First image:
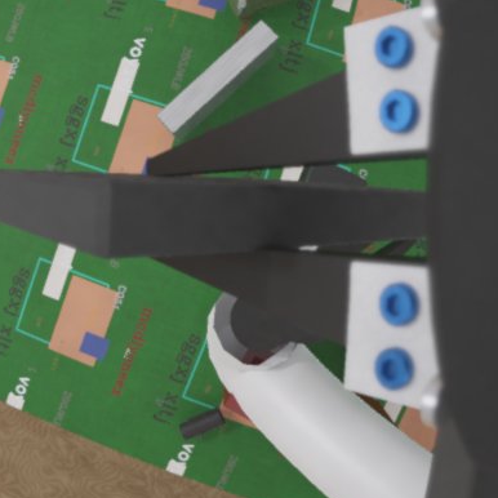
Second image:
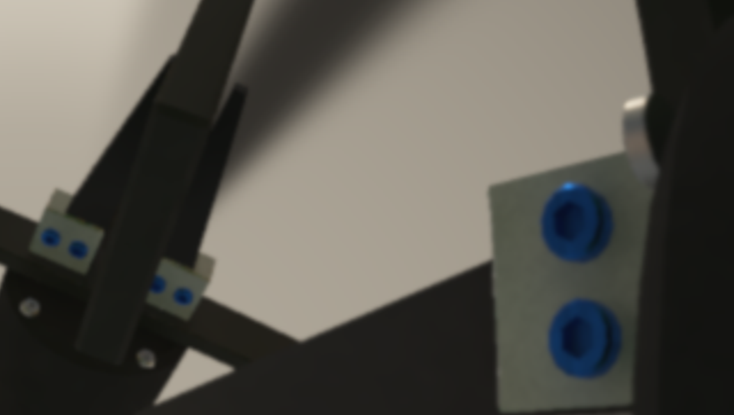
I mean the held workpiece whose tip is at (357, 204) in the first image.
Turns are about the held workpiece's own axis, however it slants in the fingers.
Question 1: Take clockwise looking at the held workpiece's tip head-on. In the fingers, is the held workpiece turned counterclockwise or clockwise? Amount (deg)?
counterclockwise, 5 degrees
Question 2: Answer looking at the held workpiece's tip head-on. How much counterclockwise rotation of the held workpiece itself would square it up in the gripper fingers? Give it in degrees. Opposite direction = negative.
-5
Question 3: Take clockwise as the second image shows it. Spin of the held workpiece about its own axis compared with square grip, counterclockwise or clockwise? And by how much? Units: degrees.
counterclockwise, 5 degrees
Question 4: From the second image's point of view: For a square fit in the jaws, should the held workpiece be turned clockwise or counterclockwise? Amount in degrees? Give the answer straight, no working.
clockwise, 5 degrees
